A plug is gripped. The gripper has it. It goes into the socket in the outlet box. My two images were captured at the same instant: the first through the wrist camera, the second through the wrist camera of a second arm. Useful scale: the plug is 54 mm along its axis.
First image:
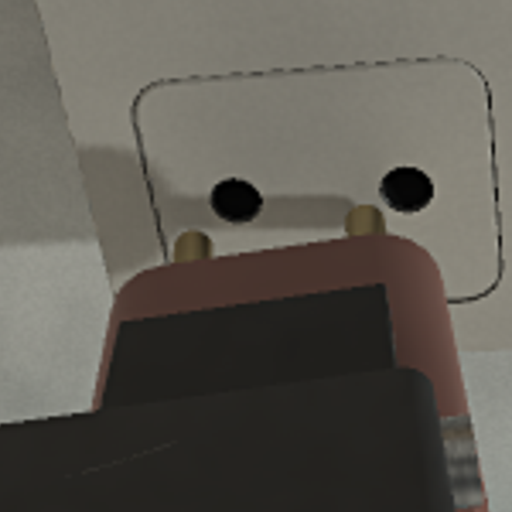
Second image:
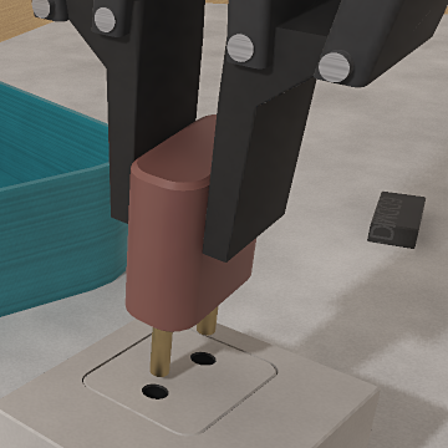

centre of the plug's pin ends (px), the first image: (278, 232)
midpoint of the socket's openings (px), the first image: (320, 195)
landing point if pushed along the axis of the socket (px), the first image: (282, 217)
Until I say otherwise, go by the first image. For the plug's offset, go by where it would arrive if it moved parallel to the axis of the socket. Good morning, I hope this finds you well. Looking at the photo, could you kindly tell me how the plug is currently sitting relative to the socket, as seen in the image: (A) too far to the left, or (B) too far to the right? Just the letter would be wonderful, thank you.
A
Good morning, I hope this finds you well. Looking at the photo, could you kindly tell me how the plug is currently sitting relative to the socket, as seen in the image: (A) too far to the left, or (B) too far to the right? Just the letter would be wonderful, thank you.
A
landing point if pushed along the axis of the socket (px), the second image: (181, 362)
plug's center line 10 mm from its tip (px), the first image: (278, 277)
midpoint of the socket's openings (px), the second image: (179, 374)
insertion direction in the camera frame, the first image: [0.13, -0.59, 0.80]
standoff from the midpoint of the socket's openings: 3.1 mm
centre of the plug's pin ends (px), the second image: (183, 351)
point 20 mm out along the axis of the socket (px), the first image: (299, 302)
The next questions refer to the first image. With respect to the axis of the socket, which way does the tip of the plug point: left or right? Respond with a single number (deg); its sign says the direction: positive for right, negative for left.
-6
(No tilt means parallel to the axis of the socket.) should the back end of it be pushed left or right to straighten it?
left
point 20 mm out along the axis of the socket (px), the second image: (187, 298)
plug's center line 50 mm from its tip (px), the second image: (201, 162)
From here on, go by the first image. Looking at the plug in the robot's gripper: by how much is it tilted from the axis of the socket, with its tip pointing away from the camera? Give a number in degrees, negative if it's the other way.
7
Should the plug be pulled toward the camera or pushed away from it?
pulled
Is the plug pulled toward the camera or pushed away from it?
pushed
